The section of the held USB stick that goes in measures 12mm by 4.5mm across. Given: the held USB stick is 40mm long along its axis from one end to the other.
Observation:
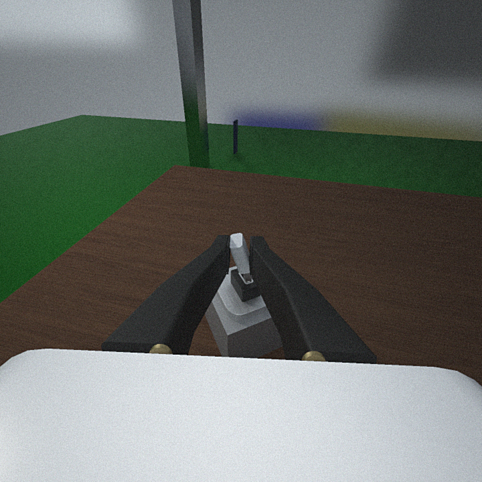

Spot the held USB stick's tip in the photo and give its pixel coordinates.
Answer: [248, 275]
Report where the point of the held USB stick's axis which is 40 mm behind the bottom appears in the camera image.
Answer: [236, 240]
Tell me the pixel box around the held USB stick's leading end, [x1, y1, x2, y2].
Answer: [245, 268, 251, 281]
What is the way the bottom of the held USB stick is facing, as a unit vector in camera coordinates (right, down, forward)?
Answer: [0.27, 0.68, 0.68]
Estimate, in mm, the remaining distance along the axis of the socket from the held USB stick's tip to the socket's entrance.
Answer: 5 mm
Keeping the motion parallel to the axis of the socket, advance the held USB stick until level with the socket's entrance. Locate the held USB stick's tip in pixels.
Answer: [248, 279]
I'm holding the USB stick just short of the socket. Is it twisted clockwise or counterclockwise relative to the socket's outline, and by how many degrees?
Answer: Clockwise, 27 degrees.
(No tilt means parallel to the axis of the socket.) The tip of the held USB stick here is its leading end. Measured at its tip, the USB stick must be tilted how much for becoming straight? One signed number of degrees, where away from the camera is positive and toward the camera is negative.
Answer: -8°
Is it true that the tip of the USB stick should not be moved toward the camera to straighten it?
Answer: No
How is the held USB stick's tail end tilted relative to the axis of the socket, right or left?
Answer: left
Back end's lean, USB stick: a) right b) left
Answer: b
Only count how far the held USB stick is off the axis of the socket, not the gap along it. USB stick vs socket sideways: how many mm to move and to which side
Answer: 2 mm, left
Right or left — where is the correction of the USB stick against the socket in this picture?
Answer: Left
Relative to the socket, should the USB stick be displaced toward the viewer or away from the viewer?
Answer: Away from the viewer
